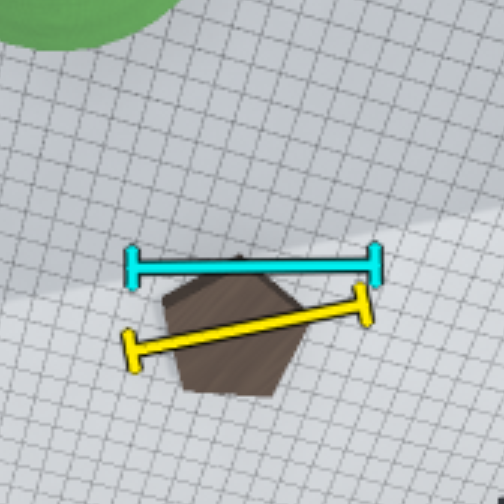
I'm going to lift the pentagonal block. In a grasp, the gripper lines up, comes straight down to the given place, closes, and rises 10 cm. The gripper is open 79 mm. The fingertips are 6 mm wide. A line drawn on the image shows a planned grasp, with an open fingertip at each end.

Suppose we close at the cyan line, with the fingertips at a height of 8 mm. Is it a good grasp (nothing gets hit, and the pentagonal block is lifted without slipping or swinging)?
No
